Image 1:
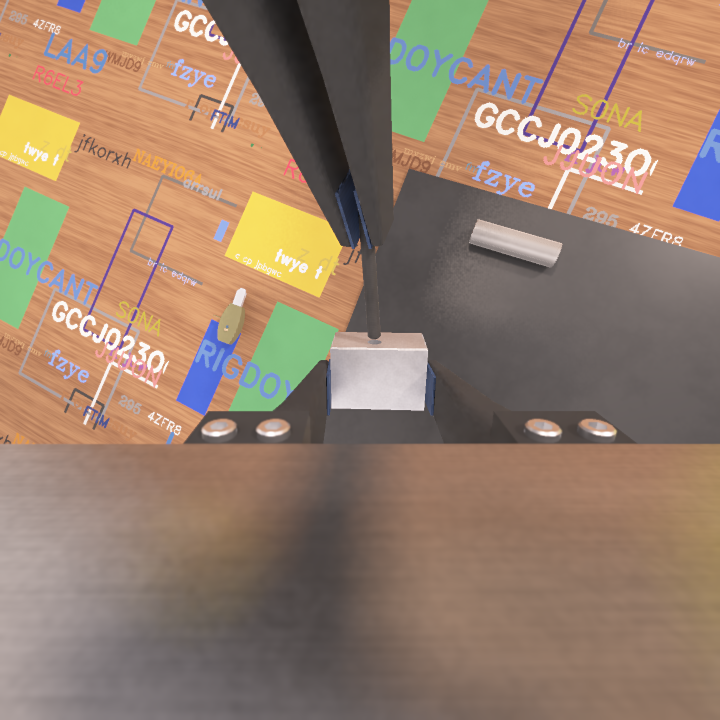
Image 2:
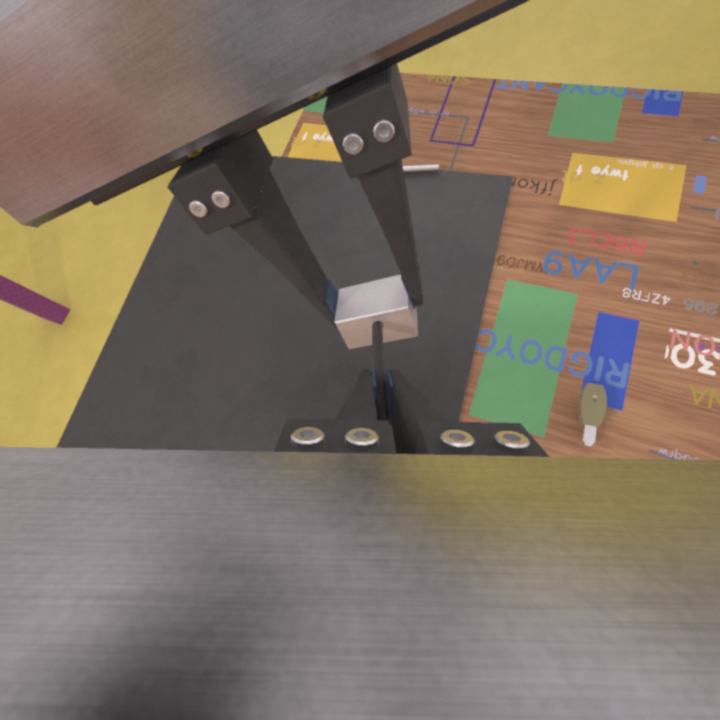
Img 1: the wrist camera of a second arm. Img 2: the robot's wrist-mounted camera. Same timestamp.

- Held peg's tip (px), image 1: (374, 337)
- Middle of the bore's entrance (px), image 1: (374, 342)
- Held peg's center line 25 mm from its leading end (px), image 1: (368, 255)
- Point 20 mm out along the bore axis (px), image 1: (375, 278)
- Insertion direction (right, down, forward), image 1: [0.00, 0.93, 0.36]
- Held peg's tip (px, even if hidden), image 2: (376, 325)
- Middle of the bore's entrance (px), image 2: (378, 325)
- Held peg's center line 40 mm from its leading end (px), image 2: (380, 406)
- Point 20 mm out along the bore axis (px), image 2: (376, 363)
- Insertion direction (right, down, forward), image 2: [0.07, -0.75, 0.66]
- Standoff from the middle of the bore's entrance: 2 mm
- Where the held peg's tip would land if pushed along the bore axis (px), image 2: (377, 322)
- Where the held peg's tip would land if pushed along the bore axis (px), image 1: (374, 343)
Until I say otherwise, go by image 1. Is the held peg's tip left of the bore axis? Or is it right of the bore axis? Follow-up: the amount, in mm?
0 mm
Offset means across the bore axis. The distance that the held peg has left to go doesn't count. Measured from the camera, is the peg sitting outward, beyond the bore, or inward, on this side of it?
Inward
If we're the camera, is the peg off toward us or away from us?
toward us
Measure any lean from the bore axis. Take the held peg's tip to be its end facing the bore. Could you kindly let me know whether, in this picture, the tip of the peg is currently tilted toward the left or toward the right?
The tip is tilted toward the right.
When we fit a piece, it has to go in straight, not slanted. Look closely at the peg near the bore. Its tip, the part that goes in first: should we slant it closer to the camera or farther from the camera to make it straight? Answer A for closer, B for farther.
A
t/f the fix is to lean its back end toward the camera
false
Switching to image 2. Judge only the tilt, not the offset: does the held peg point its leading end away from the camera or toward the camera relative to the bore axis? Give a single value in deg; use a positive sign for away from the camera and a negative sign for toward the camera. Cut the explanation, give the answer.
5
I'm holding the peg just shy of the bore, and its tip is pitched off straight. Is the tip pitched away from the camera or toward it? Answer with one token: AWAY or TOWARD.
AWAY
